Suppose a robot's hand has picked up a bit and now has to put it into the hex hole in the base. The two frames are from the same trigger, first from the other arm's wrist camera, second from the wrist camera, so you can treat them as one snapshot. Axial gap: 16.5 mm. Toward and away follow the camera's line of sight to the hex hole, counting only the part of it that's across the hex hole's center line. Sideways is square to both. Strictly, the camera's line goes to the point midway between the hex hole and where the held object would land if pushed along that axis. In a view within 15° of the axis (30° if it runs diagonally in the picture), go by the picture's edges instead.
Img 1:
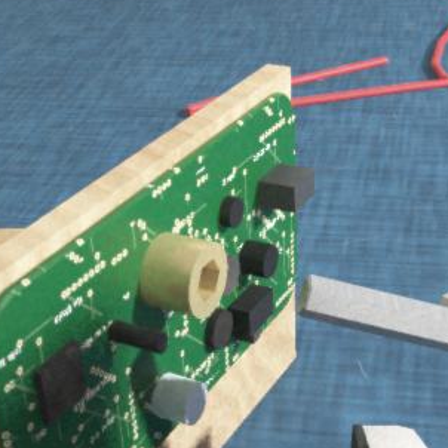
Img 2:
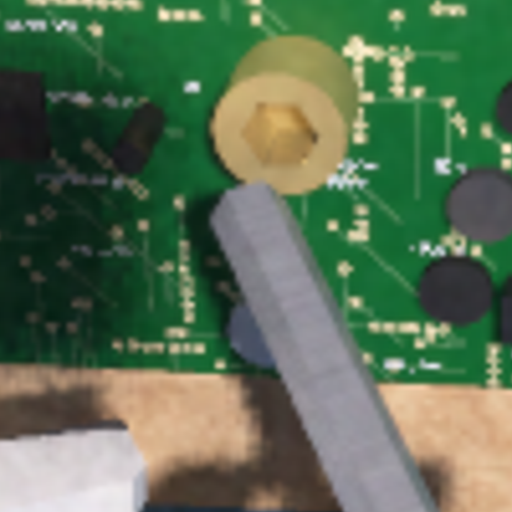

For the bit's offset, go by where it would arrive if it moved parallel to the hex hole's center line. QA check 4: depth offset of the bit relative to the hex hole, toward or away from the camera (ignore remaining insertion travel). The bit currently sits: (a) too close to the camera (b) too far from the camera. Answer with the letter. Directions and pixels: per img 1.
a
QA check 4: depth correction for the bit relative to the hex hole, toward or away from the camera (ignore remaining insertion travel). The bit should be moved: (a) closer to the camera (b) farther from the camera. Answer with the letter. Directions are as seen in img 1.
b
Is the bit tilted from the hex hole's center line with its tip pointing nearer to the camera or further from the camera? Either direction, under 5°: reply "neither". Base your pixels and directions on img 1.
Nearer
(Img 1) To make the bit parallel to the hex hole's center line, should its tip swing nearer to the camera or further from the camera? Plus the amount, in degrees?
Further, 34.6°
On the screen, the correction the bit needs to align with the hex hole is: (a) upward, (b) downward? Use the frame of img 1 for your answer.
(b) downward
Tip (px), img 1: x=302, y=295
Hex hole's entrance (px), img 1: x=208, y=280
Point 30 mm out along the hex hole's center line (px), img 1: x=387, y=321
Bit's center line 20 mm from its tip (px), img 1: x=426, y=324
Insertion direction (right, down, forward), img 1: [-0.86, -0.21, 0.46]
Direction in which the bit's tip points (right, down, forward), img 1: [-0.97, -0.23, -0.13]
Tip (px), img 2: x=246, y=205
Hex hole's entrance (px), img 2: x=280, y=135
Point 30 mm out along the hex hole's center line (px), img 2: x=215, y=297
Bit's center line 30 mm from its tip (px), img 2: x=373, y=473
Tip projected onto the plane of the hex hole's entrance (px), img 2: x=279, y=122
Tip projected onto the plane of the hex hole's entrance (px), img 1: x=208, y=273
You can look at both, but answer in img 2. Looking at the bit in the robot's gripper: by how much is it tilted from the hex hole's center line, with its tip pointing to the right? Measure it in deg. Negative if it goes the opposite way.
-33.6
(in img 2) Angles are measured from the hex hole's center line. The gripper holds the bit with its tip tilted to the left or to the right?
The tip is tilted to the left.
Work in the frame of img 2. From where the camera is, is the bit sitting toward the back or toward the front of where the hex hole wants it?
front
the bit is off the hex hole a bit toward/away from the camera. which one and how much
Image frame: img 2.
toward, 1.2 mm
